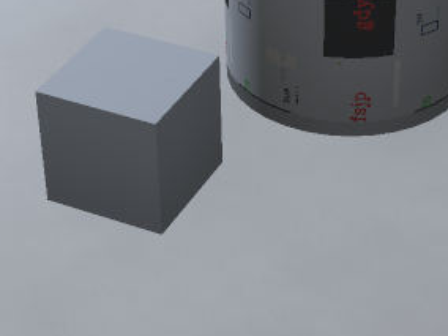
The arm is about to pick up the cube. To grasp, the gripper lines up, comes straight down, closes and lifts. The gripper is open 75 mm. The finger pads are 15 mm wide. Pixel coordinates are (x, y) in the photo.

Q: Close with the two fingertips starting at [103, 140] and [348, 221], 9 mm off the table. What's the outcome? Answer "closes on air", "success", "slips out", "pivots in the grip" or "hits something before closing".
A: hits something before closing
